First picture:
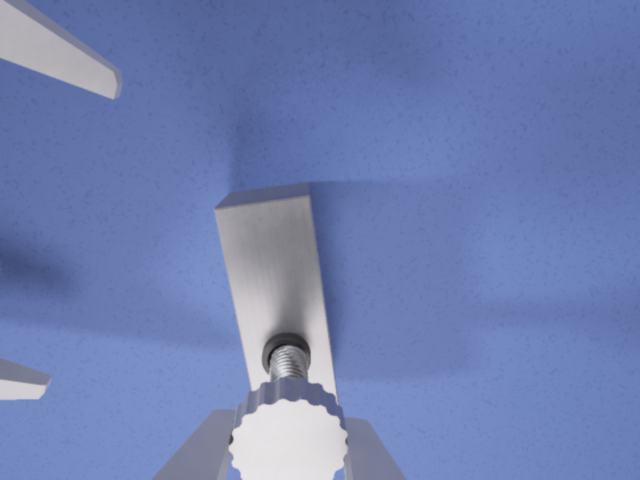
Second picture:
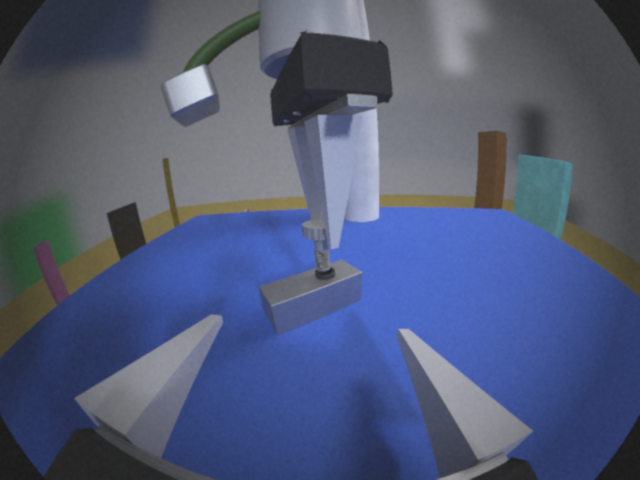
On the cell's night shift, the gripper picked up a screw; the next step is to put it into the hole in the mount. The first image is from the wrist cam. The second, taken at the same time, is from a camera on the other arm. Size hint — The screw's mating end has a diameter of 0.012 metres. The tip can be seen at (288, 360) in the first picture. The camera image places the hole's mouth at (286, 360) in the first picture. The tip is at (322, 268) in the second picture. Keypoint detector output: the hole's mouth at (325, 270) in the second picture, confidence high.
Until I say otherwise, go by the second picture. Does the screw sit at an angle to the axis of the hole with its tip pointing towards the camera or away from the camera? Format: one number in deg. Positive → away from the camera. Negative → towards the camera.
-3
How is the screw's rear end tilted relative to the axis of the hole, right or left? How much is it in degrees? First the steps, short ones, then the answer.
Tip at (322, 268)
30 mm back along its center line: (321, 232)
If it were straight, that would be at (320, 233)
The difference has a component of 0.7 px right
At about 1.32 px/mm, that's 0.7 / 1.32 = 0.5 mm
Its rear end leans asin(0.5 / 30) = 1° that way, so its tip points left
Answer: right, 1 degree
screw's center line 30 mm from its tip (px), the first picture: (289, 427)
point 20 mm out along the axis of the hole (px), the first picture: (283, 399)
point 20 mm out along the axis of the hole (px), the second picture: (323, 248)
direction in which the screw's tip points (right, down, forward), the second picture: [0.04, 0.94, 0.33]
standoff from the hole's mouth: 2.3 mm
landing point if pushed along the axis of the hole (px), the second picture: (322, 270)
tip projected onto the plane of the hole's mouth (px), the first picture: (288, 356)
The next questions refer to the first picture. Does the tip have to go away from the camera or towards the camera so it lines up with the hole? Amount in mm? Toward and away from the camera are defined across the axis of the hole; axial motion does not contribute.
away, 1.6 mm
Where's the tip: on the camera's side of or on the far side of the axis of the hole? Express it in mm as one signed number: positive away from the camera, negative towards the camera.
-1.6
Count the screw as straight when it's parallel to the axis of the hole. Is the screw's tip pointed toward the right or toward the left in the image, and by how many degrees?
Toward the left, 2°
